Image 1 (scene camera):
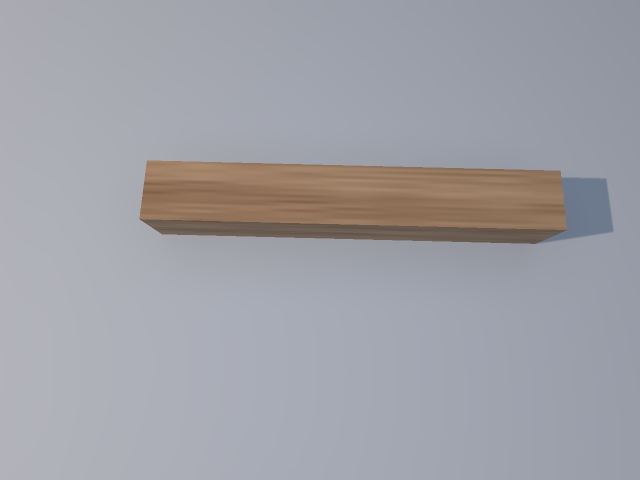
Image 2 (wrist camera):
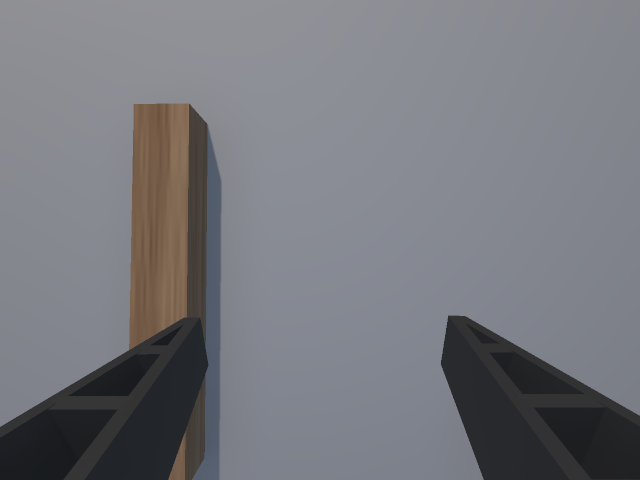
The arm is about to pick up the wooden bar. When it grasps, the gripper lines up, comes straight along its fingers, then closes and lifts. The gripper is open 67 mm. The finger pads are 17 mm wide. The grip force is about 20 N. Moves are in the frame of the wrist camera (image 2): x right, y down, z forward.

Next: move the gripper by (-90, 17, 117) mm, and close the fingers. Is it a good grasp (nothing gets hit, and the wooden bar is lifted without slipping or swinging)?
Yes

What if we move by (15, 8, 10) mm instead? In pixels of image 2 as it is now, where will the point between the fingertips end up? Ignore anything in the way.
(373, 357)

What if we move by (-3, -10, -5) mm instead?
(314, 309)

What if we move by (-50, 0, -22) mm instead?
(94, 372)

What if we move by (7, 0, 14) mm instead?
(345, 328)
